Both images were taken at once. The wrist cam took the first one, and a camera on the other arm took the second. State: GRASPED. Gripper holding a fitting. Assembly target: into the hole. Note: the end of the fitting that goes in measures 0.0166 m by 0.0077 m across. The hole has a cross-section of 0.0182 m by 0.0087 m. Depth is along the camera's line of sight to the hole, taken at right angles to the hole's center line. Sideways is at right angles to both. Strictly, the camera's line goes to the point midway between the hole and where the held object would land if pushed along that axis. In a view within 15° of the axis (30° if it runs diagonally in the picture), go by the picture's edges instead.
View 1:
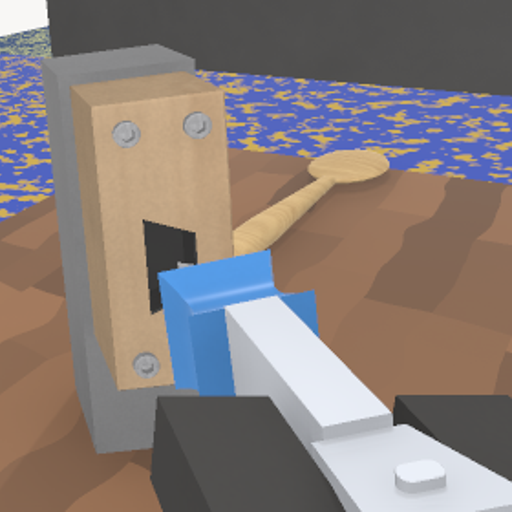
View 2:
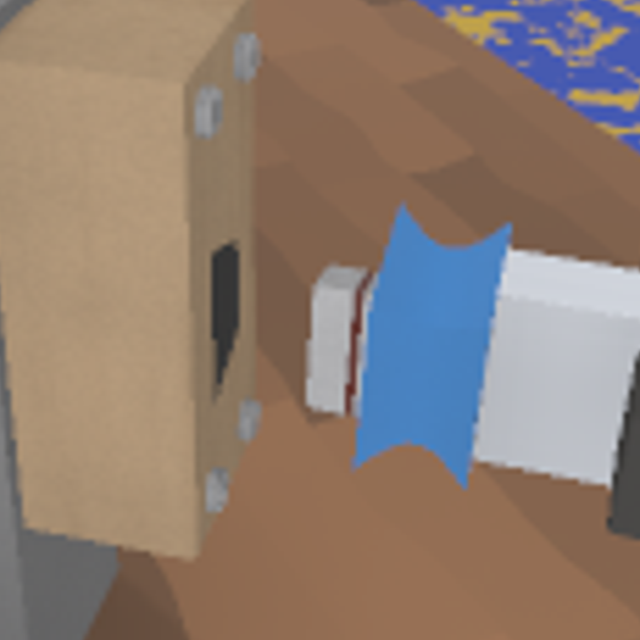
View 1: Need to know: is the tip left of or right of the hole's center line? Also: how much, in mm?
right, 0.9 mm

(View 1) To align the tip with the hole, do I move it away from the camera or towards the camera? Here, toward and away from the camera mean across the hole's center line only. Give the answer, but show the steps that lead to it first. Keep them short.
View 1: tip at (204, 298), hole at (172, 265)
View 2: tip at (317, 324), hole at (225, 307)
Let g be the gap along the axis, d the offset away from view 1's camera, and s the offset to the right in view 1
s ≈ 0.9 mm
In view 1 it looks 7.2 mm out along the axis: 0.53 g + 0.85 d - 0.01 s = 7.2
In view 2 it looks 9.7 mm out along the axis: 0.97 g + 0.22 d + 0.1 s = 9.7
Solving: g = 9.3 mm, d = 2.7 mm
Final answer: towards

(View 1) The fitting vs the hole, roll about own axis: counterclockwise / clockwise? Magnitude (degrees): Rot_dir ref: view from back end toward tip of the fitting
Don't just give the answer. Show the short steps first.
Across its tip, its midline runs from (183, 303) to (225, 294)
Matched to the hole, that would run from (183, 301) to (225, 295)
So it's rolled about 5° counterclockwise
Final answer: counterclockwise, 5°

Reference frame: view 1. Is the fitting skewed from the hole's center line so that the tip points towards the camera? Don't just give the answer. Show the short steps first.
If it were straight, the fitting would be seen about 35° from end-on
It's seen about 39° from end-on
Its back end leans 39 - 35 = 4° away from the camera, so its tip points towards the camera
Final answer: yes
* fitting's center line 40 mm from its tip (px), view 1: (359, 499)
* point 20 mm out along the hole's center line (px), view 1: (217, 324)
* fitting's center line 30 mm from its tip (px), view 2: (605, 377)
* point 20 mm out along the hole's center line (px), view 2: (414, 336)
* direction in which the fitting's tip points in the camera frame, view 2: [-0.97, -0.17, 0.18]
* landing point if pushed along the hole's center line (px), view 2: (231, 311)
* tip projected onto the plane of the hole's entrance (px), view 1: (184, 272)

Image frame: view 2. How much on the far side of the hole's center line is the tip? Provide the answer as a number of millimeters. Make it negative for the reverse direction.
2.8
